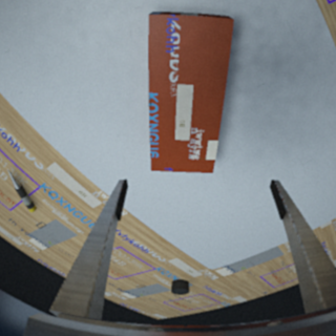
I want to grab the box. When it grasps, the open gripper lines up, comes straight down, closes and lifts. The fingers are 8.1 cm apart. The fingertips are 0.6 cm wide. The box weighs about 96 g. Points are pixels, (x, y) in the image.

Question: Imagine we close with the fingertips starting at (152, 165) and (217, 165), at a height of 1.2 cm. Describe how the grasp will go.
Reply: A finger catches its edge, and pushes it aside.
